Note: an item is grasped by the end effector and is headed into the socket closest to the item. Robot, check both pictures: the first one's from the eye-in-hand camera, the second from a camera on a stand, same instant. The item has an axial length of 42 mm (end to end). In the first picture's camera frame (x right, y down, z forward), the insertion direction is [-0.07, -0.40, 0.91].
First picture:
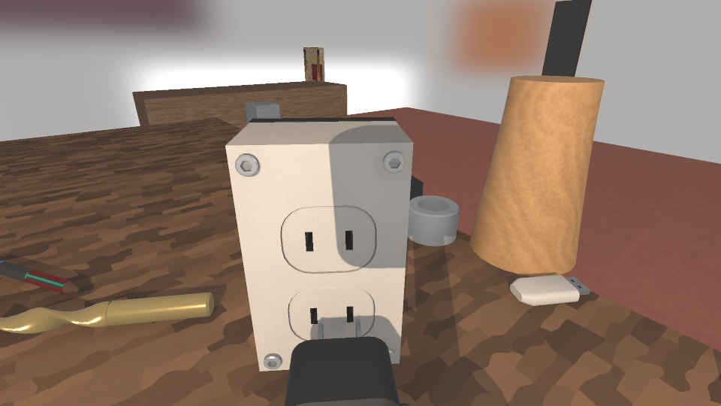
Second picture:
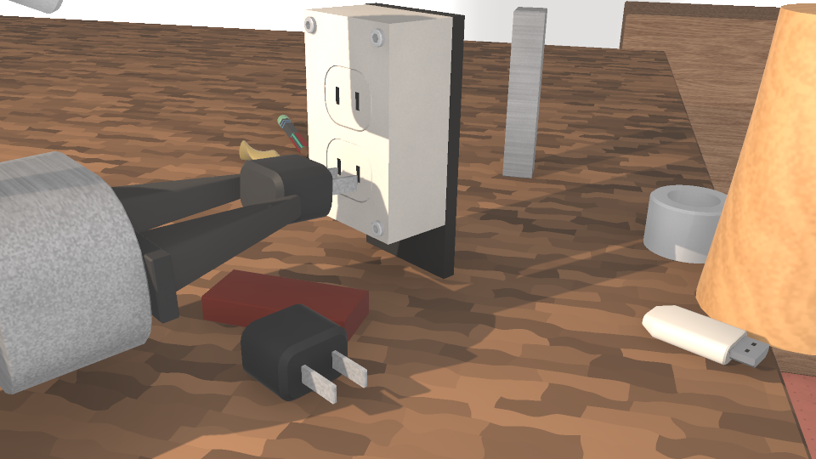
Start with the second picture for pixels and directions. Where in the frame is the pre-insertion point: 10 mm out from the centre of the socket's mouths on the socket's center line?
(328, 175)
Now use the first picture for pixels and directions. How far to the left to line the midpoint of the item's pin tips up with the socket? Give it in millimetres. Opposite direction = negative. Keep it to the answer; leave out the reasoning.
2.5
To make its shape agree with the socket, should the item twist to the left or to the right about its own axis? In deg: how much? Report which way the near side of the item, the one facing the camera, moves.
0°
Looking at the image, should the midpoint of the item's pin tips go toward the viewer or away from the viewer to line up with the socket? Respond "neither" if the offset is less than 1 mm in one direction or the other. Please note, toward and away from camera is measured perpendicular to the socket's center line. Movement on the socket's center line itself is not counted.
toward
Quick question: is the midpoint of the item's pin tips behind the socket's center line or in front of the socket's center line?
behind
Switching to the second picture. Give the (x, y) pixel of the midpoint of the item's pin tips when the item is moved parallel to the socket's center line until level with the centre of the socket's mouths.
(352, 177)
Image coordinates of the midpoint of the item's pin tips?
(346, 178)
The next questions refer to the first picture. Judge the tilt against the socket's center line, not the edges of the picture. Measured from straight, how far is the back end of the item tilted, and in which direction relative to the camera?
5°, toward the camera
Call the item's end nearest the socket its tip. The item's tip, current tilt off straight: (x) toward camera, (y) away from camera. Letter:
y
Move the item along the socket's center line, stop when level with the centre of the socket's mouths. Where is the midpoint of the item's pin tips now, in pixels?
(339, 320)
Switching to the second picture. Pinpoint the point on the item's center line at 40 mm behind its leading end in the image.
(262, 193)
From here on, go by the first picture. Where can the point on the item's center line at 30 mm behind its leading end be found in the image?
(341, 398)
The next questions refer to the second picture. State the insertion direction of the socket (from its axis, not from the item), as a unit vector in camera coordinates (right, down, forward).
[0.74, -0.25, 0.62]
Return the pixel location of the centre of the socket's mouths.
(348, 170)
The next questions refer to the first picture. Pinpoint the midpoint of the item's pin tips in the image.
(339, 325)
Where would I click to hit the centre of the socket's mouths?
(332, 315)
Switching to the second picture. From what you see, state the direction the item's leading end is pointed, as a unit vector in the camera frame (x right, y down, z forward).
[0.73, -0.18, 0.66]
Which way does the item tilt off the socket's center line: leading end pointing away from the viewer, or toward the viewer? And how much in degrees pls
away, 2°
